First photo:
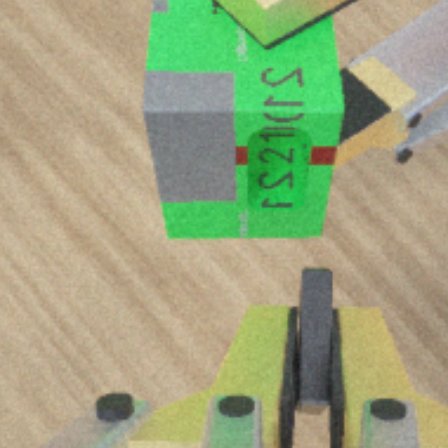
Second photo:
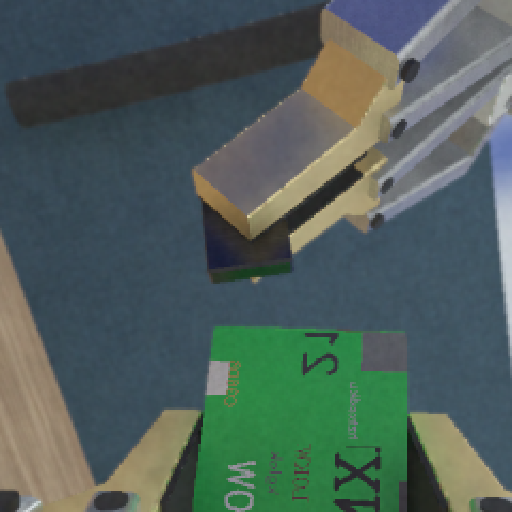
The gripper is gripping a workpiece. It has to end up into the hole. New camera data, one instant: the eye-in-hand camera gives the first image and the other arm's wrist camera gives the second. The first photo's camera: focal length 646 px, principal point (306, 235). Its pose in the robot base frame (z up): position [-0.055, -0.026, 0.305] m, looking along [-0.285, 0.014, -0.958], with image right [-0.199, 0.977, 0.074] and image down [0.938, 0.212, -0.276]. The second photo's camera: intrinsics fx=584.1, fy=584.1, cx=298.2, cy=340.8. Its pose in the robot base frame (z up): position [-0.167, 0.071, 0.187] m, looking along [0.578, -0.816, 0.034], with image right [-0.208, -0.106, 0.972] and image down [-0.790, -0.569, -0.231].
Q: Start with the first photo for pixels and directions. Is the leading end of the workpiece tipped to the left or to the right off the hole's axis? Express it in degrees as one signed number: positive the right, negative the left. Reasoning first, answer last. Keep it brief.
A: Leading end at (314, 281)
20 mm back along its center line: (312, 388)
If it were straight, that would be at (322, 382)
The difference has a component of 10.3 px to the left
At about 5.66 px/mm, that's 10.3 / 5.66 = 1.8 mm
Its tail end leans asin(1.8 / 20) = 5° that way, so its leading end points to the right
So: 5
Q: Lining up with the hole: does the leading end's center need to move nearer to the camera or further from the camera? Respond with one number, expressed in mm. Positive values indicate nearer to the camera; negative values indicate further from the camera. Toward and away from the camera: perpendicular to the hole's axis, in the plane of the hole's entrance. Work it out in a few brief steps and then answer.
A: The first photo: leading end at (314, 281), hole at (277, 173)
The second photo: leading end at (251, 273), hole at (325, 346)
Let g be the gap along the axis, d the offset away from the first photo's camera, and s the offset to the right in the first photo
s ≈ 5.4 mm
In the first photo it looks 20.7 mm out along the axis: 0.79 g + 0.62 d - 0.02 s = 20.7
In the second photo it looks -16.3 mm across the axis (right is positive): -1.0 d + 0.05 s = -16.3
Solving: g = 13.3 mm, d = 16.6 mm
So: 16.6
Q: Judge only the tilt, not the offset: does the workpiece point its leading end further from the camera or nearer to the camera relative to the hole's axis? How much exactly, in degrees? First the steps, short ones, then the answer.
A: If it were straight, the workpiece would be seen about 62° from end-on
It's seen about 73° from end-on
Its tail end leans 73 - 62 = 11° further from the camera, so its leading end points nearer to the camera
So: Nearer, 11°
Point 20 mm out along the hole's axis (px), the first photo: (282, 270)
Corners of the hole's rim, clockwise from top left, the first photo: (247, 129), (313, 129), (303, 211), (247, 211)
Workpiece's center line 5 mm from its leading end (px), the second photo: (249, 253)
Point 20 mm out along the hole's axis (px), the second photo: (329, 263)
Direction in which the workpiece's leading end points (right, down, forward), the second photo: [0.14, 0.89, -0.43]
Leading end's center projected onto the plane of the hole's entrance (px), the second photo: (245, 331)
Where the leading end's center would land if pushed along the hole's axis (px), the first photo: (309, 222)
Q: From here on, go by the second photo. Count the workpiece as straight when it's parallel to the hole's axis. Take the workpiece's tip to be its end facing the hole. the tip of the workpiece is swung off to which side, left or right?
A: right
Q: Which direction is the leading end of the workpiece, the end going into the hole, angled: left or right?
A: right
